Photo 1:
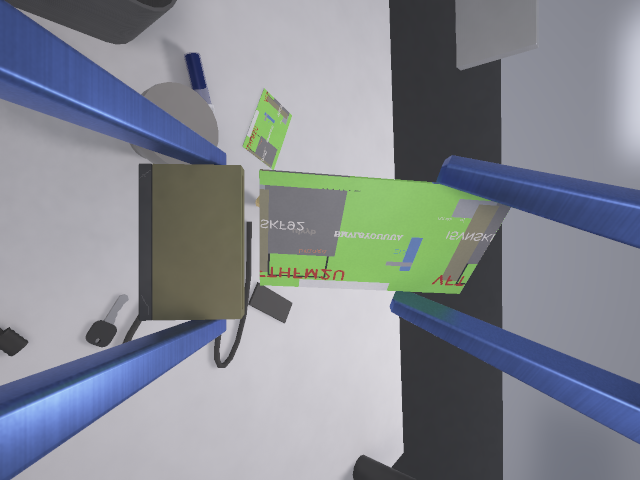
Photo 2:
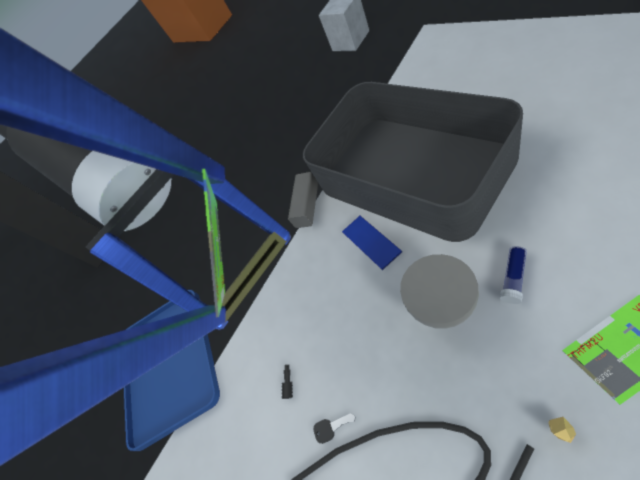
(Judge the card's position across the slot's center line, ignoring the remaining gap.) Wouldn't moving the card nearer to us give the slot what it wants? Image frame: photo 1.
No
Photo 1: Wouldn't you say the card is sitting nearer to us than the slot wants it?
Yes
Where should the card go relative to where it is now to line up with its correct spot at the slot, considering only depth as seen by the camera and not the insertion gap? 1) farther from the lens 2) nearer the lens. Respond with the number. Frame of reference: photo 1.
1
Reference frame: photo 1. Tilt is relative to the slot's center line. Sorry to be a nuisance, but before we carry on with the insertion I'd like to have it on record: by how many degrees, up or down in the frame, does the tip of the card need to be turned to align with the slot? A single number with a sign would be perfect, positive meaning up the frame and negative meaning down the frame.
-3°
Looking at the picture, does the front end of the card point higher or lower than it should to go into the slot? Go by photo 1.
higher
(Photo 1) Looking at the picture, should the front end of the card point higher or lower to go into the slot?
lower
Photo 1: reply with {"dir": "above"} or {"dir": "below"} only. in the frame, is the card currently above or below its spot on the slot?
{"dir": "above"}
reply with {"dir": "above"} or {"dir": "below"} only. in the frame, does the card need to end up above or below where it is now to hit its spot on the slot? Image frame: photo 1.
{"dir": "below"}
